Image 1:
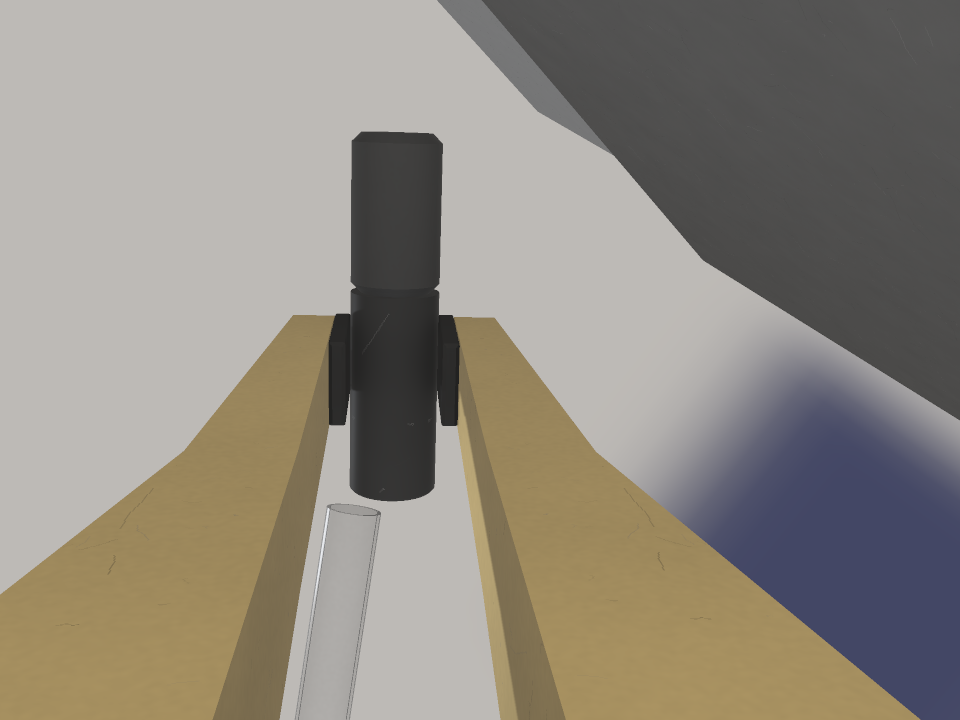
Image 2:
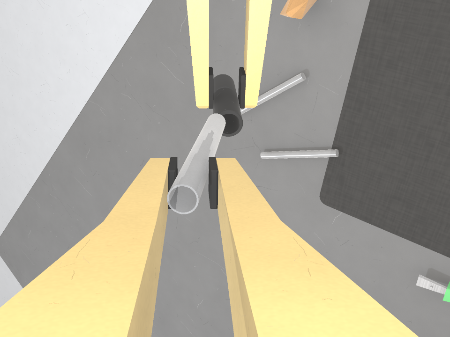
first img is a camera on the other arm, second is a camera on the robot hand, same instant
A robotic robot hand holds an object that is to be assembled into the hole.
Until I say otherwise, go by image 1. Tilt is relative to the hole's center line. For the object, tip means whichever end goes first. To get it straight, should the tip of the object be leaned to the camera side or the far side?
Lean it 11° to the camera side.

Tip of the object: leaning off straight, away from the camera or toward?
Away

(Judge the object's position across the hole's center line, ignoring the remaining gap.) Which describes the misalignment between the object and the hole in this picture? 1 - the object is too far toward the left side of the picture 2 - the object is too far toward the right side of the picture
1

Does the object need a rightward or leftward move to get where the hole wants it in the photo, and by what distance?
Rightward, 5.9 mm

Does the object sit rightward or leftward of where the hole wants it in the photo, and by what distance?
Leftward, 5.9 mm

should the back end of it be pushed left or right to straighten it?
right

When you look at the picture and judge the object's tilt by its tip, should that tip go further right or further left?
The tip should go further left.

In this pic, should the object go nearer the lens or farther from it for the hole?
Farther

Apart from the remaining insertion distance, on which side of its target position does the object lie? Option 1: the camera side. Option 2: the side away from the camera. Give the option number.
1

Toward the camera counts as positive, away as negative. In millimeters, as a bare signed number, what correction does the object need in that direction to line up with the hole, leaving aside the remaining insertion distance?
-1.9
